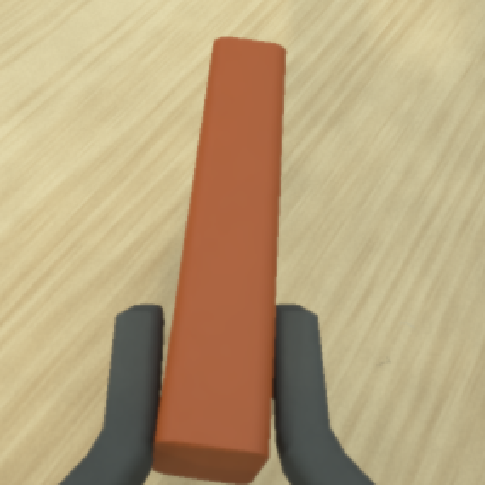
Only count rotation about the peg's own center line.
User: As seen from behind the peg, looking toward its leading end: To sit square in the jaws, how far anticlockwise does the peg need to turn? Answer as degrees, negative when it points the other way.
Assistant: 5.0
